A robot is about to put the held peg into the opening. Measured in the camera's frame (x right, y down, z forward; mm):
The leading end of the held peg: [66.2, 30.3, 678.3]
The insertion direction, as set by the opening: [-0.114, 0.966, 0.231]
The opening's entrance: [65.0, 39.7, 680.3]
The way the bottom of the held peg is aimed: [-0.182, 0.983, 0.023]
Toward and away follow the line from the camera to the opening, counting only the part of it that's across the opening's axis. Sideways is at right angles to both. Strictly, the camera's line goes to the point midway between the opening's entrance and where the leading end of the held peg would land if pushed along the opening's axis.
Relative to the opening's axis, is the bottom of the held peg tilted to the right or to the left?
left
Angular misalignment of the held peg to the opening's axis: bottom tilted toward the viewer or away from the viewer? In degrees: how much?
toward, 12°
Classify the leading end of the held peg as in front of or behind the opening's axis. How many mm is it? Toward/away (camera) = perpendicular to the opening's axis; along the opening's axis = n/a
behind, 0.3 mm
